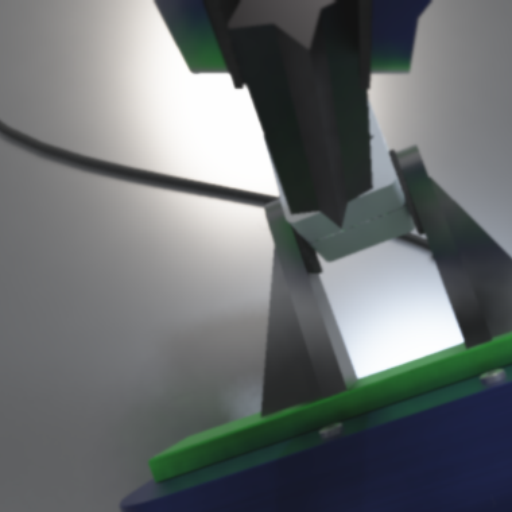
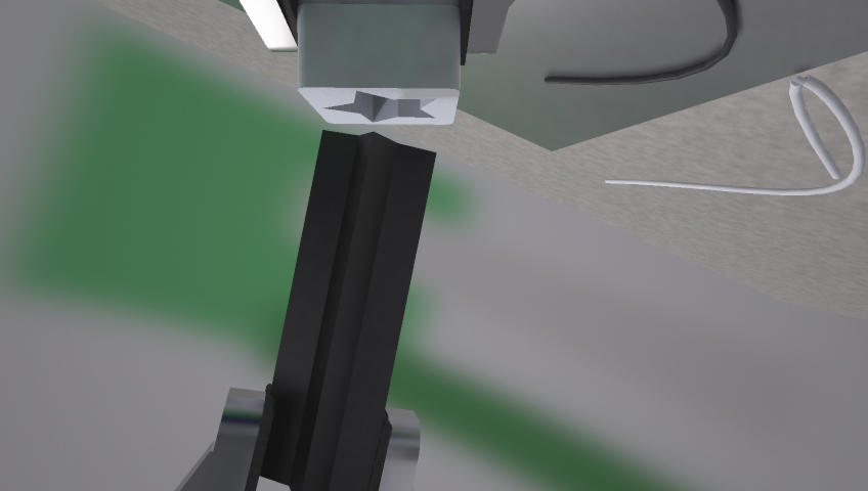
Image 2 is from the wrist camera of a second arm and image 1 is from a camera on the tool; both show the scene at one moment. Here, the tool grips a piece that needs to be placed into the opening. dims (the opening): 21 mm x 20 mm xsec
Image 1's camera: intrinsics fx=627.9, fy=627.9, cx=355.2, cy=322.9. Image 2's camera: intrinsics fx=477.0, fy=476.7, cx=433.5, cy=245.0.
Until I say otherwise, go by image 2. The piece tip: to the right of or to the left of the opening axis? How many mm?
0.5 mm left
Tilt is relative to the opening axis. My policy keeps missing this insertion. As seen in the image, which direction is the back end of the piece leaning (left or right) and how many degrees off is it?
Left, 11 degrees
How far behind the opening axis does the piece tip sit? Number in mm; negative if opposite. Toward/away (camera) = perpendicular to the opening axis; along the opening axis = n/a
-12.3
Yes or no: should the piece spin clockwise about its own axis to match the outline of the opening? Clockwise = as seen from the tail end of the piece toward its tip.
No
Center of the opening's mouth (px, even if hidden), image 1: (326, 155)
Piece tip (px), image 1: (327, 189)
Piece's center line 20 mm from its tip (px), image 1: (316, 133)
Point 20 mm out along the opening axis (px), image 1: (295, 105)
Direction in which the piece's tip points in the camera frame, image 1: [0.05, 0.26, 0.97]
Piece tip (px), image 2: (381, 144)
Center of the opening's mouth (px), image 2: (385, 108)
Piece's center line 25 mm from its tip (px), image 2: (349, 308)
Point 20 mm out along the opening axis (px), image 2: (384, 223)
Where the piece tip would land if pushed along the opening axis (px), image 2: (382, 87)
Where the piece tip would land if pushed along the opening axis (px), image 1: (339, 206)
